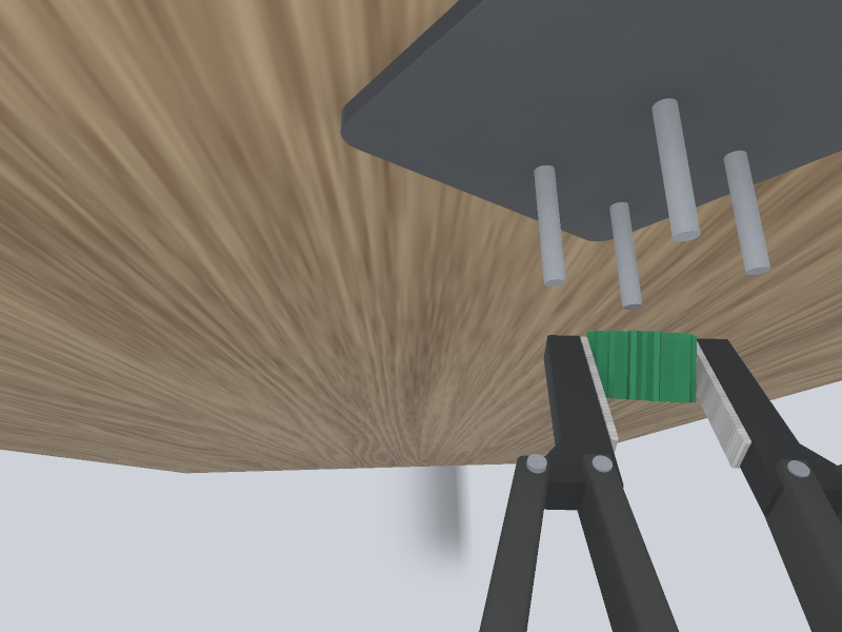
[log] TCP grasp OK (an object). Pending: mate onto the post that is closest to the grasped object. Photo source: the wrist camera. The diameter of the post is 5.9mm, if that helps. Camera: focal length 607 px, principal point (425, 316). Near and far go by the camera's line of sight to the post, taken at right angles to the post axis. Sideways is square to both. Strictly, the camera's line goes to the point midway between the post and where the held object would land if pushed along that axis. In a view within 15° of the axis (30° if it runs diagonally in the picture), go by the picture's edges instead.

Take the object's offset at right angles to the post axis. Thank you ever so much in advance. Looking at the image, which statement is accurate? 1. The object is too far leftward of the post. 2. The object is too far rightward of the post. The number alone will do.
2
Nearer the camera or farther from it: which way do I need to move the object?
Farther from it.
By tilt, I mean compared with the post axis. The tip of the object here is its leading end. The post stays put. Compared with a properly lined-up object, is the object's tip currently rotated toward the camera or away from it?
The tip is rotated 9.6° toward the camera.
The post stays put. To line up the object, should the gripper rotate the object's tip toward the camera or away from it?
Rotate the tip 9.6° away from the camera.
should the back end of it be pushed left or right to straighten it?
right
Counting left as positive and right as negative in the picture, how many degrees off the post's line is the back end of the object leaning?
8.6°
